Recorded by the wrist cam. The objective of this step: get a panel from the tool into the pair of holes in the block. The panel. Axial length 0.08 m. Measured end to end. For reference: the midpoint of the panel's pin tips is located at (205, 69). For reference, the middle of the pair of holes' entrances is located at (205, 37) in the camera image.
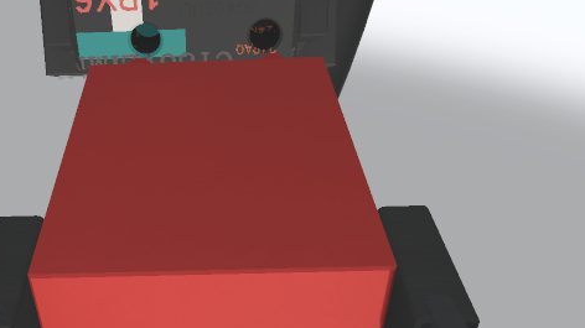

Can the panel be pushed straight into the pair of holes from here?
Yes. It's lined up and straight, so slide it straight in.
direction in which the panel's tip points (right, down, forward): [0.01, -0.67, 0.75]
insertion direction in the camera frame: [0.02, -0.67, 0.75]

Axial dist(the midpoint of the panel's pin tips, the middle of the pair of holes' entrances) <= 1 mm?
no
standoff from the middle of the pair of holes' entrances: 20 mm
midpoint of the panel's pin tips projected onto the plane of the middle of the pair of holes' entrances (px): (205, 37)
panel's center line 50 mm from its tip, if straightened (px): (208, 190)
